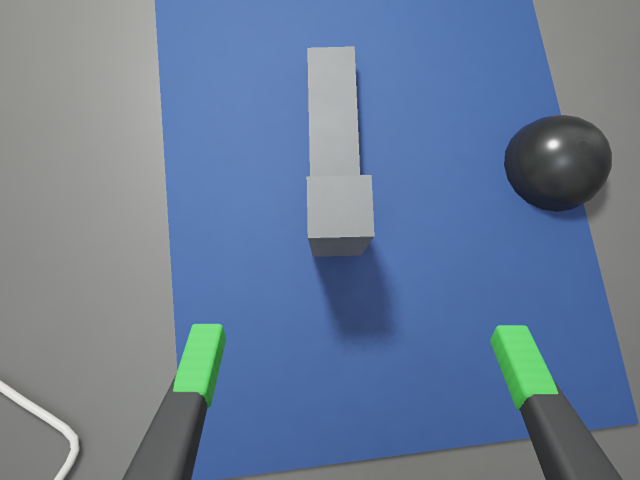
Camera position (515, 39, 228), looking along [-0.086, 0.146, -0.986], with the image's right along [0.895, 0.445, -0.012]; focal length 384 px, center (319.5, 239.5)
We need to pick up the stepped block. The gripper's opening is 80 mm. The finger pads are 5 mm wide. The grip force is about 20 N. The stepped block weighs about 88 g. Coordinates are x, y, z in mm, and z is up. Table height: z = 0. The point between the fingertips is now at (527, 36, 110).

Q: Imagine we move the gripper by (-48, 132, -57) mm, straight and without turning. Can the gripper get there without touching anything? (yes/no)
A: yes

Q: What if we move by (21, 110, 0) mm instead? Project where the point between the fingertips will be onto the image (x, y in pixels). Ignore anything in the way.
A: (554, 60)

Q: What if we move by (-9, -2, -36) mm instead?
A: (327, 321)

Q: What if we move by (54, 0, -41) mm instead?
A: (473, 388)

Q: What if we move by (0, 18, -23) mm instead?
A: (373, 283)

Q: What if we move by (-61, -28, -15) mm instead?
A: (158, 324)

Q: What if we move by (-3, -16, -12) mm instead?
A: (324, 369)

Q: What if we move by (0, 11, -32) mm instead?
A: (363, 300)

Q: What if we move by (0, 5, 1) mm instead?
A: (365, 317)
